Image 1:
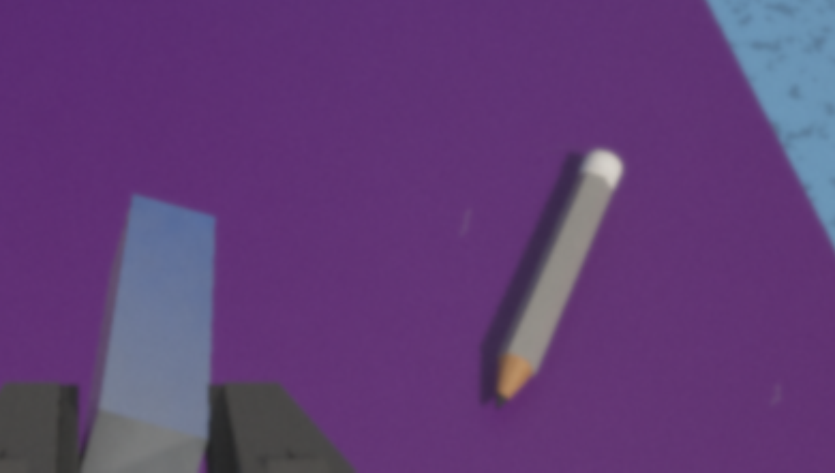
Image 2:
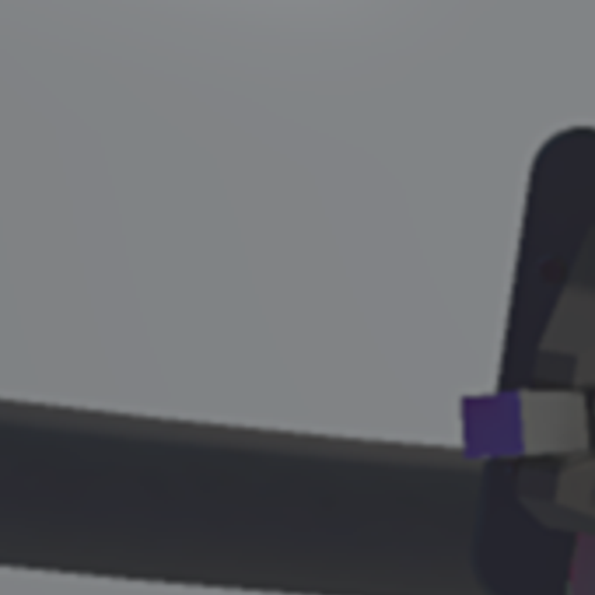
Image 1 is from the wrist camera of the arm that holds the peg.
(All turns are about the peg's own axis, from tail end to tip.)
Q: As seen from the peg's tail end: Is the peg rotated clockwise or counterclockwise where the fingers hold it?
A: Clockwise
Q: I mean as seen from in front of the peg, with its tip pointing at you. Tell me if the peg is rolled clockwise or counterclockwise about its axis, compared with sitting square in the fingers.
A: Counterclockwise
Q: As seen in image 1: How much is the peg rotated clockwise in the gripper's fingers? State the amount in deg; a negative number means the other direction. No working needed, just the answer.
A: 15
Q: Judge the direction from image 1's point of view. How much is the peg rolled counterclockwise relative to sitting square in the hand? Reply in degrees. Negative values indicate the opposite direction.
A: -15
